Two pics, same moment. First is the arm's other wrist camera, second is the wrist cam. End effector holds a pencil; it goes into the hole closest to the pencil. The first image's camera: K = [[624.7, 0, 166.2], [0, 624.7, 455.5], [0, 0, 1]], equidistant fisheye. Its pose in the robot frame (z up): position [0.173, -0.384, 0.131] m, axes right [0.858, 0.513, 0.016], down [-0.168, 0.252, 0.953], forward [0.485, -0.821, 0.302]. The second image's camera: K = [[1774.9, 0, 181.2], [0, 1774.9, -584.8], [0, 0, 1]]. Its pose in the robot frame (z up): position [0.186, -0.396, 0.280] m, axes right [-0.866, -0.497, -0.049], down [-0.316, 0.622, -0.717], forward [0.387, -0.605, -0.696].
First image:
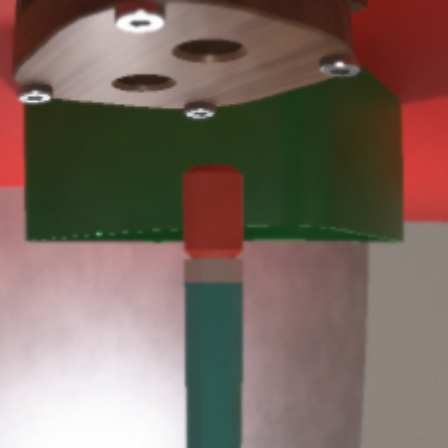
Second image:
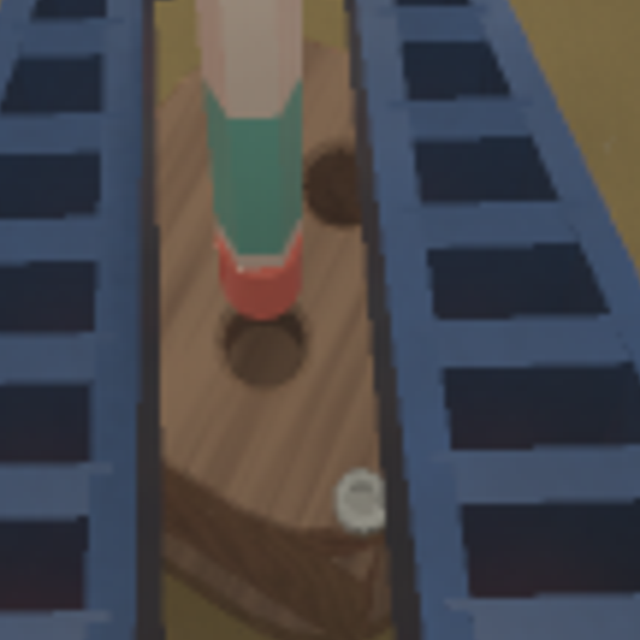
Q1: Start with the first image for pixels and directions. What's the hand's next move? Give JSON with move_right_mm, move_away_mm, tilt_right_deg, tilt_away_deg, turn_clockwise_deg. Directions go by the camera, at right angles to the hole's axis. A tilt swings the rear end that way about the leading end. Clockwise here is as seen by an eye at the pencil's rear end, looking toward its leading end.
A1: {"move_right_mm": 0.0, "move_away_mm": 0.0, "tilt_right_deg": 0, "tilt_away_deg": 0, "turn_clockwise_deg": 0}
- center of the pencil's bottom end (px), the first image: (212, 167)
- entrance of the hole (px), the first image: (210, 51)
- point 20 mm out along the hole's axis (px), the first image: (213, 208)
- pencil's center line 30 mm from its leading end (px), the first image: (213, 412)
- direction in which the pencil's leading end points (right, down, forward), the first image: [-0.02, -0.95, -0.30]
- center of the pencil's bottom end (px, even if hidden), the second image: (261, 280)
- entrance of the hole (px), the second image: (264, 341)
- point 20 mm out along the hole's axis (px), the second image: (260, 257)
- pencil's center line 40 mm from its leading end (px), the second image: (251, 67)
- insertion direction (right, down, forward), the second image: [0.05, 0.72, 0.70]
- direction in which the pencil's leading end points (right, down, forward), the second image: [0.05, 0.72, 0.70]
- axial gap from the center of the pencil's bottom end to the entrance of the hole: 14.9 mm
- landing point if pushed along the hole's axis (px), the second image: (264, 341)
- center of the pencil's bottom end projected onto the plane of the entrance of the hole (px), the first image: (210, 51)
